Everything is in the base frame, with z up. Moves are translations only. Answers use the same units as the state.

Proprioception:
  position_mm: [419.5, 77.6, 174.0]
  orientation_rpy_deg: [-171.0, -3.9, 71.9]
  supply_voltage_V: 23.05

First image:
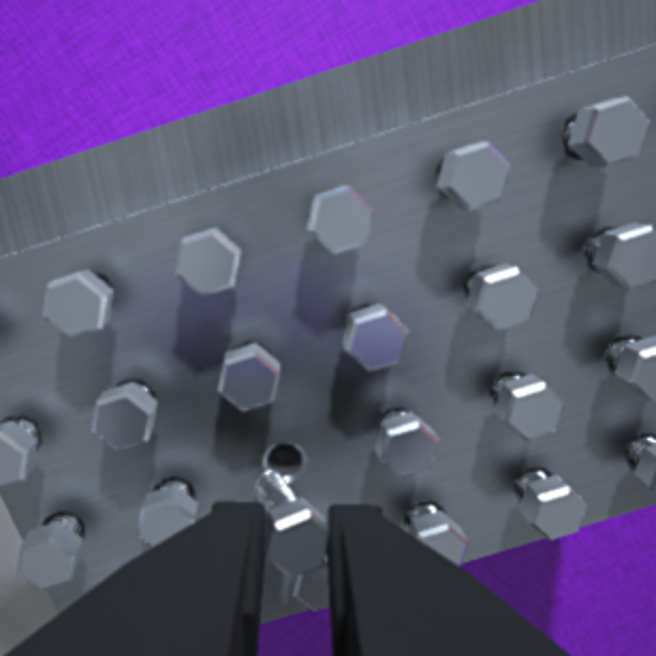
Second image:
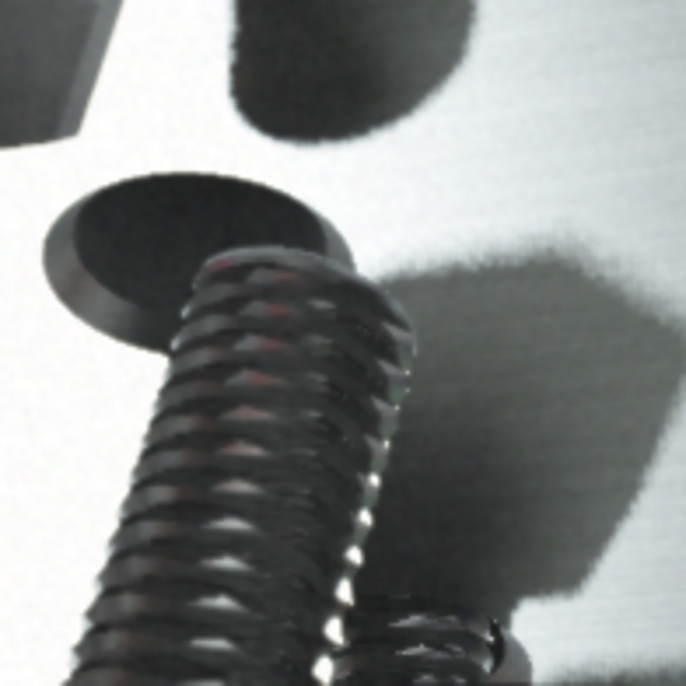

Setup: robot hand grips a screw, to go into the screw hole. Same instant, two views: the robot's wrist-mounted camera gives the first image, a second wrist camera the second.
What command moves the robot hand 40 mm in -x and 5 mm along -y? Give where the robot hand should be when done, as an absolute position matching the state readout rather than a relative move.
[379.5, 72.6, 174.0]
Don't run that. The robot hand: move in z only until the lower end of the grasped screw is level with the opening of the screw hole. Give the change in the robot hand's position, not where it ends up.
[0.0, 0.0, -4.1]
